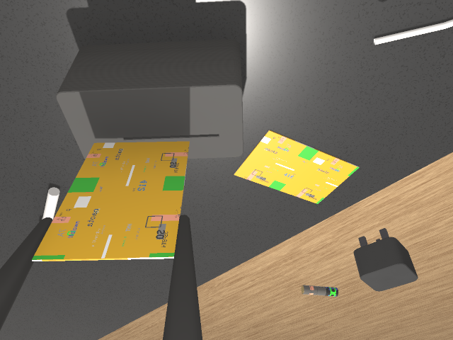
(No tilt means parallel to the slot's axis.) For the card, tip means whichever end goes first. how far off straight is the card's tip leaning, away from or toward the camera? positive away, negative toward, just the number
+12°
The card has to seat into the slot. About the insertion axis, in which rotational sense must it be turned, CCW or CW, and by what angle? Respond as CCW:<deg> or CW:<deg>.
CCW:2
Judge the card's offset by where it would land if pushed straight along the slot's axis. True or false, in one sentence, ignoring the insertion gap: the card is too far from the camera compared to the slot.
True, it is too far from the camera.
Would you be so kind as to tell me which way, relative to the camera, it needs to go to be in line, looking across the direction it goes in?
Toward the camera
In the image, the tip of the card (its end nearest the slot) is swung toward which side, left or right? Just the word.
right
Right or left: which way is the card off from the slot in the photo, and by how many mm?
Left, 15.4 mm
